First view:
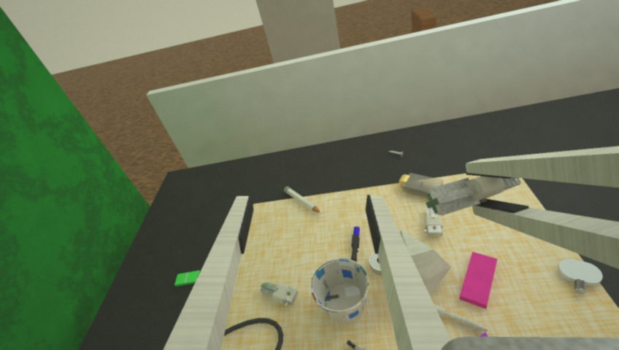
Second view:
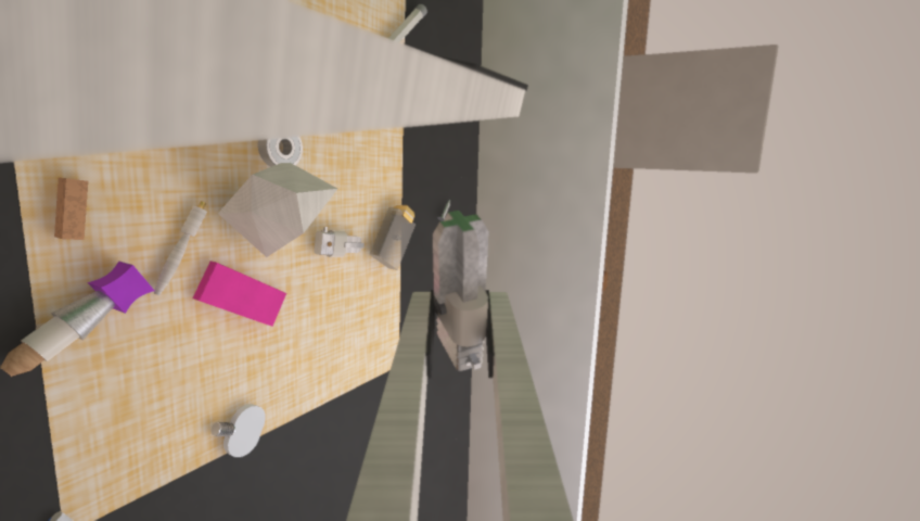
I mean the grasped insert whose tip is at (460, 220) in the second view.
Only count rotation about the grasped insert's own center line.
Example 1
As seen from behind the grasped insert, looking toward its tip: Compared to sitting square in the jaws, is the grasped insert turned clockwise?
Yes
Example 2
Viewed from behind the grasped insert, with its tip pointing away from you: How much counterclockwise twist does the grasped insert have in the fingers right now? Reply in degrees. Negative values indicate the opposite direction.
-23
